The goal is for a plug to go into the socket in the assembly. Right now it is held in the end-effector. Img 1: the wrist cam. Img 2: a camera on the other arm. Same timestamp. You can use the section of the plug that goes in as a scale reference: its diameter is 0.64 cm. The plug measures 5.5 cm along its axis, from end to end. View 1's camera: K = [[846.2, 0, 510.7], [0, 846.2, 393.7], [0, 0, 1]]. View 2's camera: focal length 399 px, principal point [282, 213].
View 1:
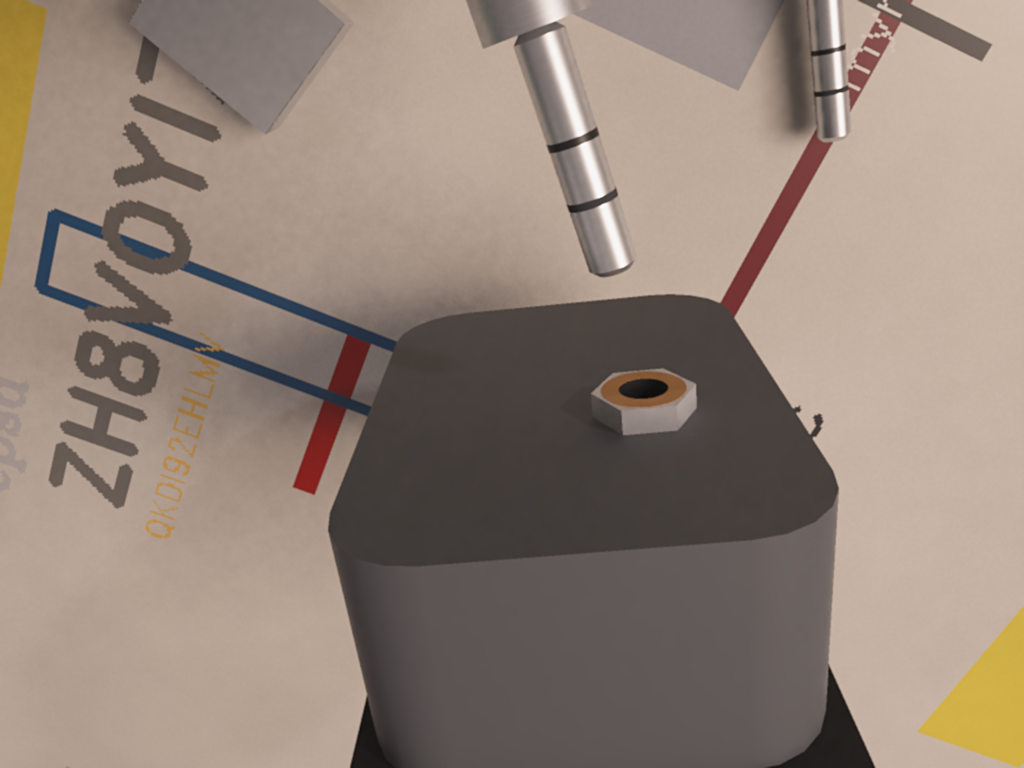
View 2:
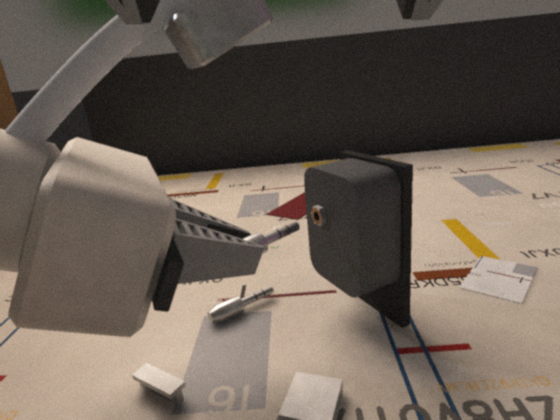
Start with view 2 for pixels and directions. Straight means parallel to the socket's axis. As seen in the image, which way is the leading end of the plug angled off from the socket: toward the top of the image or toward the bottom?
top

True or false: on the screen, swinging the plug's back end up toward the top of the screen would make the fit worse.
False

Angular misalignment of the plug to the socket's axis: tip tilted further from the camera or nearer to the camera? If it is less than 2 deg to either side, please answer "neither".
further

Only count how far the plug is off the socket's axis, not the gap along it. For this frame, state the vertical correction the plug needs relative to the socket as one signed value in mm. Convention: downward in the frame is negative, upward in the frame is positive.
+2 mm
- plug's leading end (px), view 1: [615, 270]
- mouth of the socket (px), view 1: [643, 388]
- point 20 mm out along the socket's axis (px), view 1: [636, 242]
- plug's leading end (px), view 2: [297, 225]
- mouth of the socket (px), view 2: [316, 216]
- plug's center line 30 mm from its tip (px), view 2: [261, 242]
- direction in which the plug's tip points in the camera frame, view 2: [0.74, -0.32, 0.60]
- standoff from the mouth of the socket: 16 mm
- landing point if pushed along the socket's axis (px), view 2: [318, 218]
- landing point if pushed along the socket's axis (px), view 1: [622, 387]
